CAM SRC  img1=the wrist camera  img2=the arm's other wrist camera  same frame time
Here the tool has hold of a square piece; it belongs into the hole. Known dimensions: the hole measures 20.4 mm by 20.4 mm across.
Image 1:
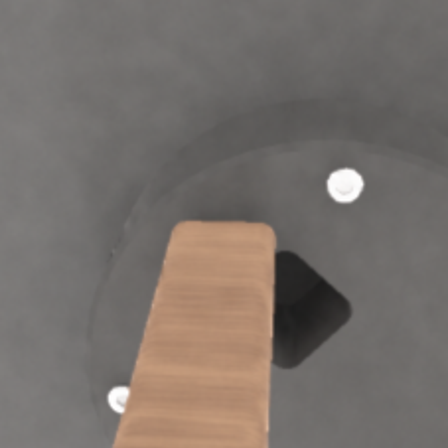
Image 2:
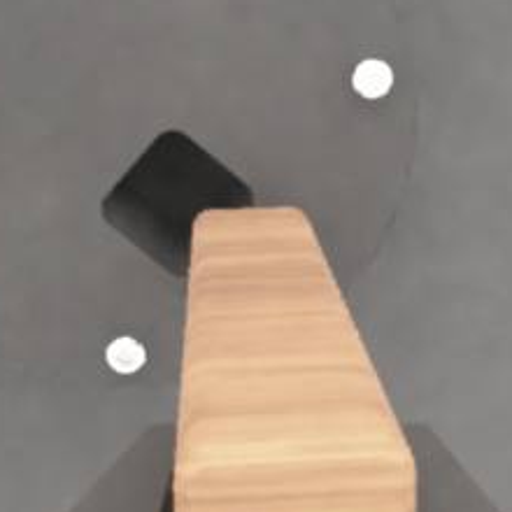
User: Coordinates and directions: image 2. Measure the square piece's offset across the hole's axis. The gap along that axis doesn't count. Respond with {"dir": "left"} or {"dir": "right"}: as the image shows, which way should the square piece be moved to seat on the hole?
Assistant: {"dir": "left"}
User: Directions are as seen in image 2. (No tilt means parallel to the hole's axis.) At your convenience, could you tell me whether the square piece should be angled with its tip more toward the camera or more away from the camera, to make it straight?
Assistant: Toward
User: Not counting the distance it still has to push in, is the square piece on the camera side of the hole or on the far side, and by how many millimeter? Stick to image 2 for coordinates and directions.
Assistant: On the far side, 9.9 mm.
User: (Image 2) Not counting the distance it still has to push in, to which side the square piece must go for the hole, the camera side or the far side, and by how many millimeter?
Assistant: To the camera side, 9.9 mm.
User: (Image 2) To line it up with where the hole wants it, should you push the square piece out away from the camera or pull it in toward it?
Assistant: Pull in
